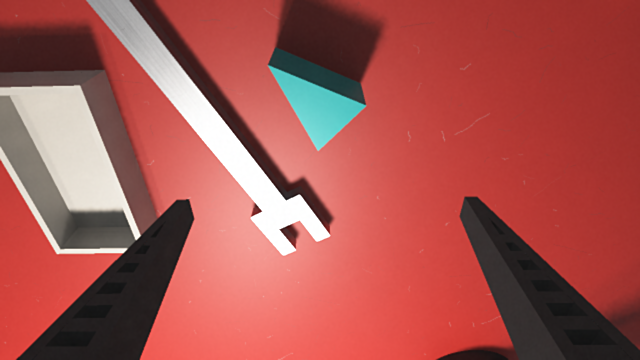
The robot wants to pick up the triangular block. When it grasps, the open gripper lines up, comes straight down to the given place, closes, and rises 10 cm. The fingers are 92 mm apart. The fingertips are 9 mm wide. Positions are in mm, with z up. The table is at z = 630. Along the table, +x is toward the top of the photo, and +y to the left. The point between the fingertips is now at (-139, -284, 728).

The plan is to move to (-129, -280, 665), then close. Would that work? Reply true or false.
false

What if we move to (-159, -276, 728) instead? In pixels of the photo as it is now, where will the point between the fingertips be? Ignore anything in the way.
(302, 248)

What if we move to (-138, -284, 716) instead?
(325, 184)
